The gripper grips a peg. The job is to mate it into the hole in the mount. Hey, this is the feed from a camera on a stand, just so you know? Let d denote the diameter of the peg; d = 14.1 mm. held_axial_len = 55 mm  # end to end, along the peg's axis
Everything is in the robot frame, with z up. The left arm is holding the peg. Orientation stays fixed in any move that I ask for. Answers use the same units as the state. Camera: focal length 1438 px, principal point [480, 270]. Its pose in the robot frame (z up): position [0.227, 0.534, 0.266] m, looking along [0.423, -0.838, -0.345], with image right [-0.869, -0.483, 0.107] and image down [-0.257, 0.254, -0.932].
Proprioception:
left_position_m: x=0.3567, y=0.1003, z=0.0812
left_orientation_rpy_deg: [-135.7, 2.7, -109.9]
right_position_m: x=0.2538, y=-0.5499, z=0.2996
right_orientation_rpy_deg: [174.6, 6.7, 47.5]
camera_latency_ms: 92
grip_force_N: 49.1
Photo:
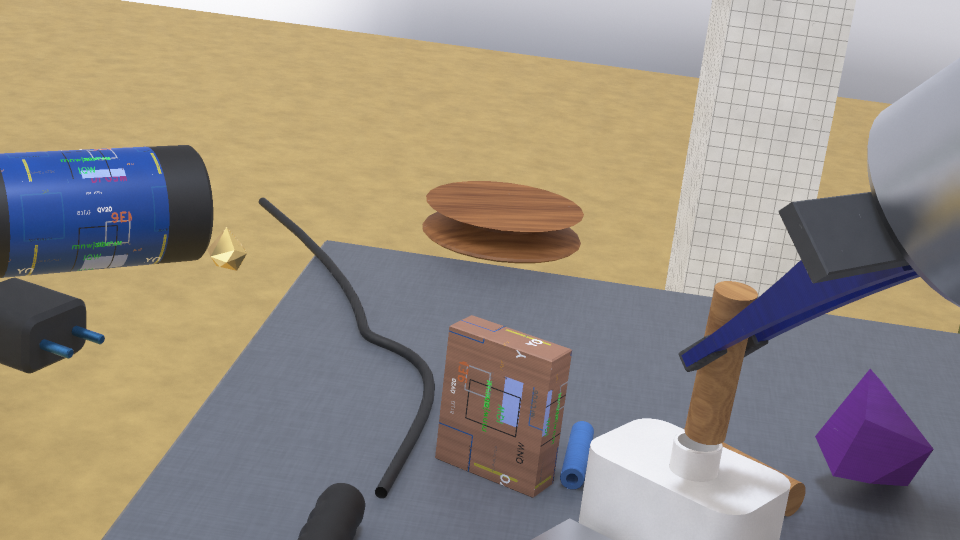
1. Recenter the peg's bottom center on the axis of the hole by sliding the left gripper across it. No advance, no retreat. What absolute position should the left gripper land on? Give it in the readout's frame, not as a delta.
x=0.3620, y=0.0883, z=0.0812

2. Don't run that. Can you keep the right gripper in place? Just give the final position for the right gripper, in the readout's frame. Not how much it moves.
x=0.2538, y=-0.5499, z=0.2996
